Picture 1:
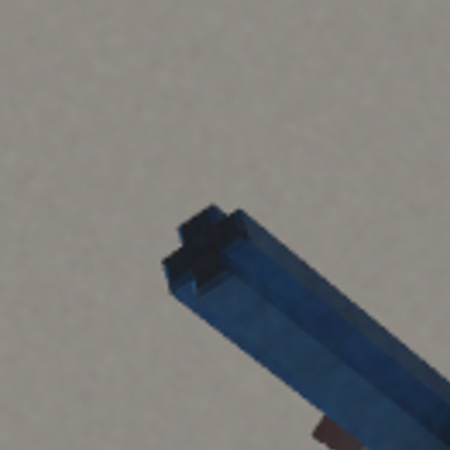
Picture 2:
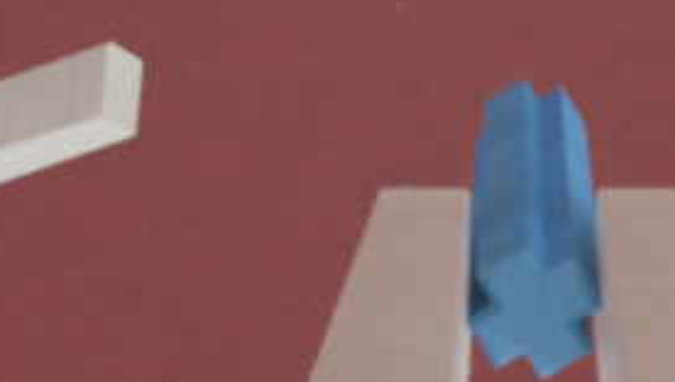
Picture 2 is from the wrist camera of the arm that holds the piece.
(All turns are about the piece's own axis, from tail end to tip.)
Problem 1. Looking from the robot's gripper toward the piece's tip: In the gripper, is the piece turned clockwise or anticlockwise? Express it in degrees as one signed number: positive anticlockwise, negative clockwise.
31

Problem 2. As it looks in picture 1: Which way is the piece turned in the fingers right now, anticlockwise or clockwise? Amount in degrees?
clockwise, 31 degrees

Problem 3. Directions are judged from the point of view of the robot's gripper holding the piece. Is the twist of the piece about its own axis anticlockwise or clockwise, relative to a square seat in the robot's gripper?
anticlockwise

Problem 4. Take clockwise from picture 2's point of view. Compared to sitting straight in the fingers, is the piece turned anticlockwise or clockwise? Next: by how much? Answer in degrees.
anticlockwise, 31 degrees
